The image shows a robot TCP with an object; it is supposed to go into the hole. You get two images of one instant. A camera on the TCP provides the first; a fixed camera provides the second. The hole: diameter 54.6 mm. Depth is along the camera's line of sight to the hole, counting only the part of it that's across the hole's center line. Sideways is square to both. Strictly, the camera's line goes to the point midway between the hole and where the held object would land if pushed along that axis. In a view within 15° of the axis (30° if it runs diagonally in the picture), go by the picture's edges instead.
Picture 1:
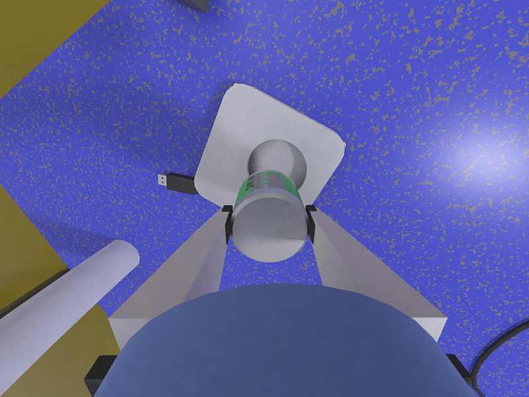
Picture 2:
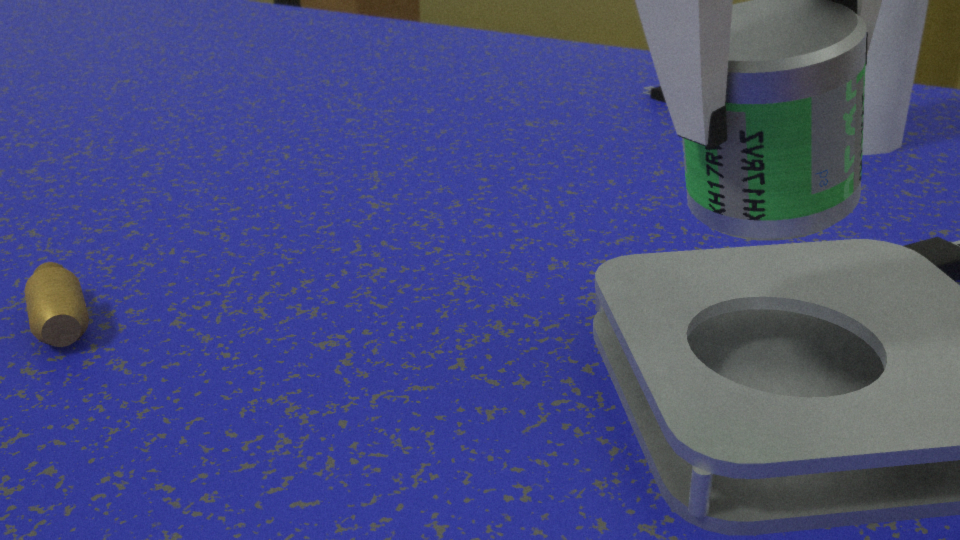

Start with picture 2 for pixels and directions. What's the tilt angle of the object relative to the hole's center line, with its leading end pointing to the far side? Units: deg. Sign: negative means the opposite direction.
+9
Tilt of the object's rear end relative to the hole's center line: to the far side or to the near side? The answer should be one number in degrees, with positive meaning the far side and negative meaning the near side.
-9
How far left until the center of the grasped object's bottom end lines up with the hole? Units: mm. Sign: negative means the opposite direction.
-8.6
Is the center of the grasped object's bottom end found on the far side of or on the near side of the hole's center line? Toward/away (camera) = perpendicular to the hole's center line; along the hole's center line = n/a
Far side
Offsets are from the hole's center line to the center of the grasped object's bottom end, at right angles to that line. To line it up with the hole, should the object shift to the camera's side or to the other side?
the camera's side
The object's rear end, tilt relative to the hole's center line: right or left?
Left
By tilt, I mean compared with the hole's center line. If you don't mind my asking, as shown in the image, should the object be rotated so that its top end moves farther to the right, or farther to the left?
Its top end should move 7° farther to the right.
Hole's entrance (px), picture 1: (276, 170)
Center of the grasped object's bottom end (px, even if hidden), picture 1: (268, 197)
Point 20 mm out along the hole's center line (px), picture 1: (272, 176)
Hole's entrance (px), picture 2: (784, 342)
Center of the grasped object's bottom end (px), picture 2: (771, 199)
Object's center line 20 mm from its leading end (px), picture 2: (770, 133)
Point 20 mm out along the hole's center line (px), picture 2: (793, 280)
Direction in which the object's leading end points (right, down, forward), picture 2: [0.19, 0.82, 0.54]
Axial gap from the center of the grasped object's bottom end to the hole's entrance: 40.4 mm
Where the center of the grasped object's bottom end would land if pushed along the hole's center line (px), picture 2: (755, 327)
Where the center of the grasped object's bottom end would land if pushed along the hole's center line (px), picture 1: (276, 181)
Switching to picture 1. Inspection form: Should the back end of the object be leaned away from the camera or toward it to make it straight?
The back end should be leaned 5° away from the camera.
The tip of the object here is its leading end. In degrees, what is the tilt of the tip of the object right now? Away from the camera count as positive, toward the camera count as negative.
+5°
